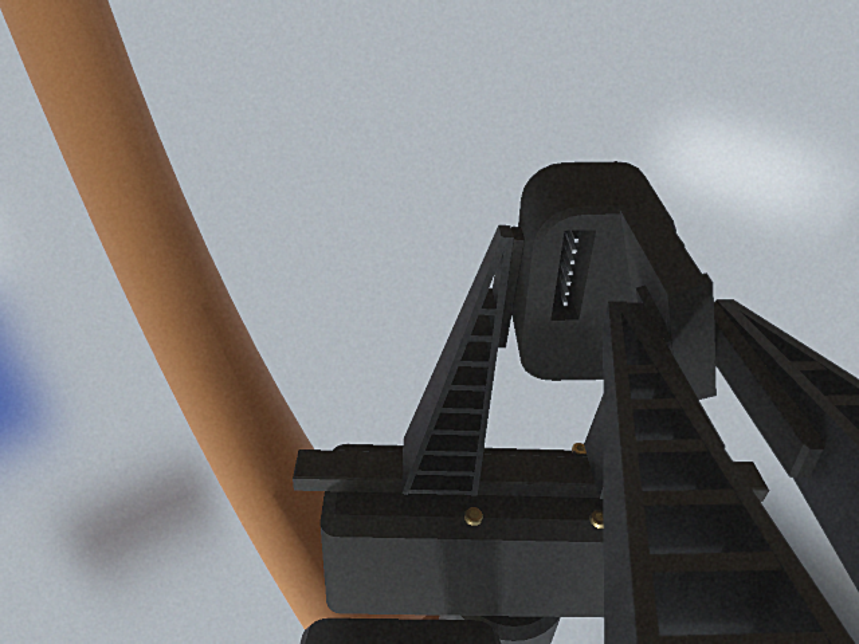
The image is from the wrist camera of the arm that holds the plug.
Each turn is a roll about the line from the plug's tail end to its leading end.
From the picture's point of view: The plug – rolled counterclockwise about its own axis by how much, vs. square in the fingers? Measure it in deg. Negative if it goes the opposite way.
18
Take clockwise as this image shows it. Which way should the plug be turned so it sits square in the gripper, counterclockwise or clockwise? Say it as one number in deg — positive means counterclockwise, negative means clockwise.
-18
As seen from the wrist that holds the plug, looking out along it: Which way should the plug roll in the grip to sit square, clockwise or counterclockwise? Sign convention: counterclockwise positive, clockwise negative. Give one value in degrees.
-18
